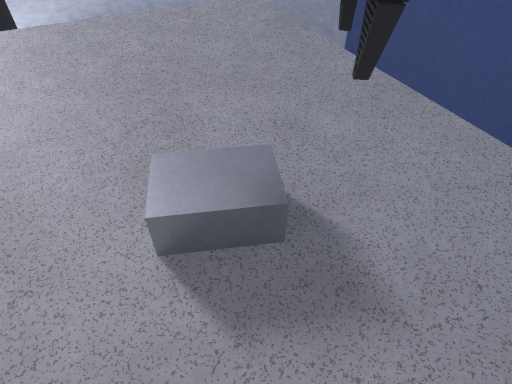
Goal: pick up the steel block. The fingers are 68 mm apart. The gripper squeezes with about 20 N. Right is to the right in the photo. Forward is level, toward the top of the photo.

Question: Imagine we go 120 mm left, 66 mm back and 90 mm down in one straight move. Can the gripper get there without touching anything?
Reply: No
